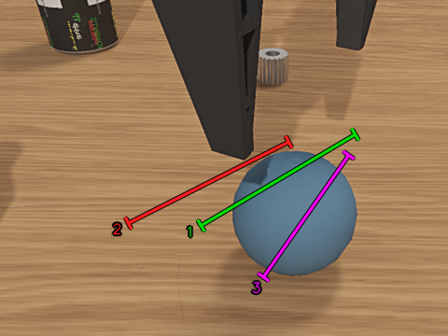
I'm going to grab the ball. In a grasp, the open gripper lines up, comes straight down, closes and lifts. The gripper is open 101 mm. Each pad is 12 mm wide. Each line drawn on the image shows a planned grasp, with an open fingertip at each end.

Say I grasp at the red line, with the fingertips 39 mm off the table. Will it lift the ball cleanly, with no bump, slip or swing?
No.
